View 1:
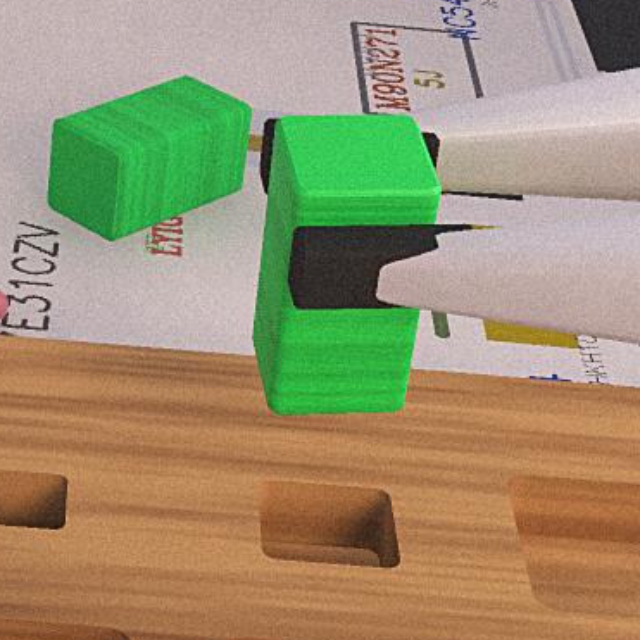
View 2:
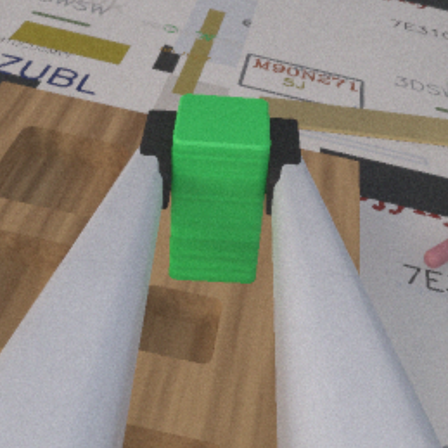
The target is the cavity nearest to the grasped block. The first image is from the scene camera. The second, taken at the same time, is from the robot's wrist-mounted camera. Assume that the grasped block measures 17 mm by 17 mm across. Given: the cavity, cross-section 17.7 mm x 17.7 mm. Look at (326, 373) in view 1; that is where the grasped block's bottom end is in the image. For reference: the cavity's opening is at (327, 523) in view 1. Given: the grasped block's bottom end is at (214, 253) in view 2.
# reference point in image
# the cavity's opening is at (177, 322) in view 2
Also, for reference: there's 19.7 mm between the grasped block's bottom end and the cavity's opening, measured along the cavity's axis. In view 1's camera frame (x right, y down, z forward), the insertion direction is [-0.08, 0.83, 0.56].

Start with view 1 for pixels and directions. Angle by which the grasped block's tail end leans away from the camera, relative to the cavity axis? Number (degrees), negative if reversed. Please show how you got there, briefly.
If it were straight, the grasped block would be seen about 59° from end-on
It's seen about 52° from end-on
Its tail end leans 59 - 52 = 7° toward the camera, so its tip points away from the camera
=> -7

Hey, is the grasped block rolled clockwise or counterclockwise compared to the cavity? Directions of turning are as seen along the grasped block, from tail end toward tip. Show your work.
Across its tip, its midline runs from (263, 375) to (388, 372)
Matched to the cavity, that would run from (263, 370) to (389, 376)
So it's rolled about 7° counterclockwise
=> Counterclockwise

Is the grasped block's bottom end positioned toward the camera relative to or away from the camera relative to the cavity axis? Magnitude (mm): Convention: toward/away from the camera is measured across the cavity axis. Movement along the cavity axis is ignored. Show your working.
View 1: tip at (326, 373), cavity at (327, 523)
View 2: tip at (214, 253), cavity at (177, 322)
Let g be the gap along the axis, d the offset away from view 1's camera, and s the offset to the right in view 1
s ≈ -3.3 mm
In view 1 it looks 18.4 mm out along the axis: 0.82 g + 0.57 d = 18.4
In view 2 it looks 4.5 mm across the axis (right is positive): 0.98 d - 0.21 s = 4.5
Solving: g = 19.7 mm, d = 3.9 mm
=> Away, 3.9 mm
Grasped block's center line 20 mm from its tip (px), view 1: (344, 242)
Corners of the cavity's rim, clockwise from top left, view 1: (257, 478), (389, 489), (402, 569), (262, 558)
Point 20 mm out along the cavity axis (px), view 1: (350, 392)
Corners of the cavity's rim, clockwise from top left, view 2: (147, 283), (224, 300), (210, 365), (126, 347)
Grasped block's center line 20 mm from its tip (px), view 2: (219, 174)
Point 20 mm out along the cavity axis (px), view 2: (190, 257)
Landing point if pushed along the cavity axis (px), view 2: (199, 317)
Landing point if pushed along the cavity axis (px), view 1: (305, 501)
